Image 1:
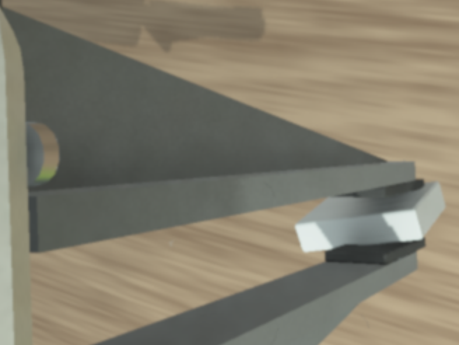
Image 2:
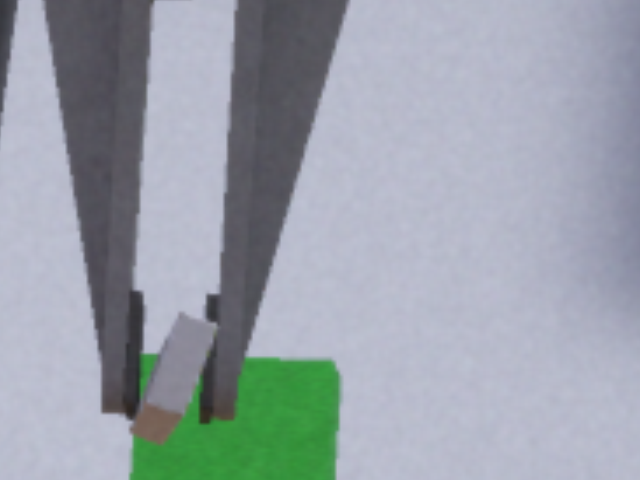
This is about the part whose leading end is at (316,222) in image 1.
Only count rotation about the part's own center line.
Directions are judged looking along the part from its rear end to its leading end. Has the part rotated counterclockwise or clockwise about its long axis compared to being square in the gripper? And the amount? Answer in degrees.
counterclockwise, 17°
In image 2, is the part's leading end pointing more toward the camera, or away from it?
toward
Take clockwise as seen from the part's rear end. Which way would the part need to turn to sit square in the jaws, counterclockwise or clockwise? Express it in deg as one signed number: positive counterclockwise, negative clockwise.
-17
